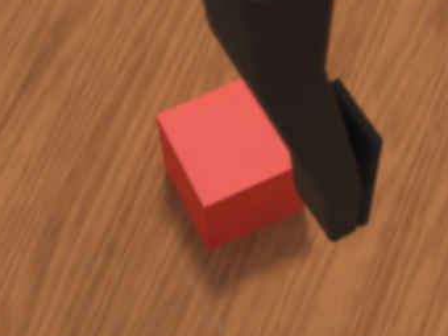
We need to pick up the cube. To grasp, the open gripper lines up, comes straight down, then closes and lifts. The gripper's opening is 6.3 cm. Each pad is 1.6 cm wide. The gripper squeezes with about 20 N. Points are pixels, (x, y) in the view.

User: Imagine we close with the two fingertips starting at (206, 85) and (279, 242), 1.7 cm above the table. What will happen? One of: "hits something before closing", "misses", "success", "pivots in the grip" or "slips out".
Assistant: success
